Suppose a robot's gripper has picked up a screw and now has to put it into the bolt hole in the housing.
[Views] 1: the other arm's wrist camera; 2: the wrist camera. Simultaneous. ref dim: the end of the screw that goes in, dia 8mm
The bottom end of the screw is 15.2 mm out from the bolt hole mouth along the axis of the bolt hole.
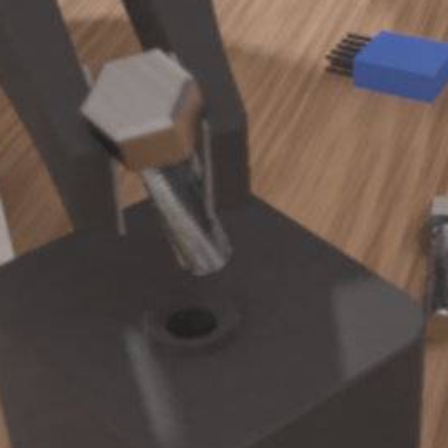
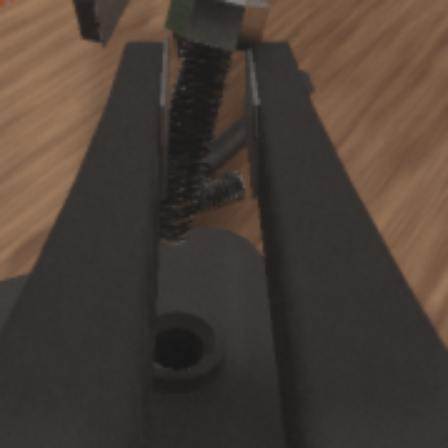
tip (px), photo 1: (205, 253)
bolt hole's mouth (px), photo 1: (191, 315)
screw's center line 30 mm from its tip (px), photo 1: (151, 127)
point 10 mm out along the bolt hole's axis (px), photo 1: (185, 264)
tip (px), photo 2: (162, 234)
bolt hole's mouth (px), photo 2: (176, 340)
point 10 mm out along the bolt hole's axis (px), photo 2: (177, 286)
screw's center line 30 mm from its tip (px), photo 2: (211, 39)
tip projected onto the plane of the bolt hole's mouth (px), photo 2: (162, 315)
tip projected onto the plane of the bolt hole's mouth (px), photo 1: (212, 332)

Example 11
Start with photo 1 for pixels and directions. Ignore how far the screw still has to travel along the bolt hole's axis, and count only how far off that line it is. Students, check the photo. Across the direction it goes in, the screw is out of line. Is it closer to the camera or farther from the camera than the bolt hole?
Closer

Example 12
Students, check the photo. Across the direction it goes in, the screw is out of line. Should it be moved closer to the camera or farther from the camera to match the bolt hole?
Farther

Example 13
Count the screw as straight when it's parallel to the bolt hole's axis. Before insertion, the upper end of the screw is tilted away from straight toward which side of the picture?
Left

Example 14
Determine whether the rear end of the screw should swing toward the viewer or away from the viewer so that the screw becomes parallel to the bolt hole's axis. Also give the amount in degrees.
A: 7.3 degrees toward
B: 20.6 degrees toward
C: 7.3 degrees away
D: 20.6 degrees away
D

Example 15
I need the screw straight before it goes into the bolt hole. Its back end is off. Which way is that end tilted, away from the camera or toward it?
Toward the camera.

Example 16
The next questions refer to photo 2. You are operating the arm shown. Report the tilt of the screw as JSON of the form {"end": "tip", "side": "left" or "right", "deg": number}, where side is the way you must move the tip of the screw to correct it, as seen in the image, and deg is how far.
{"end": "tip", "side": "right", "deg": 13.8}
